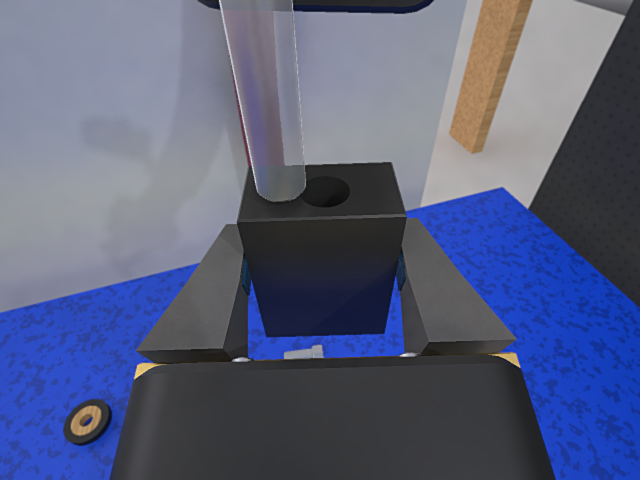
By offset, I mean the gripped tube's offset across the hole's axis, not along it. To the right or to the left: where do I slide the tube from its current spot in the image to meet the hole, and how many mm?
To the right, 12.0 mm
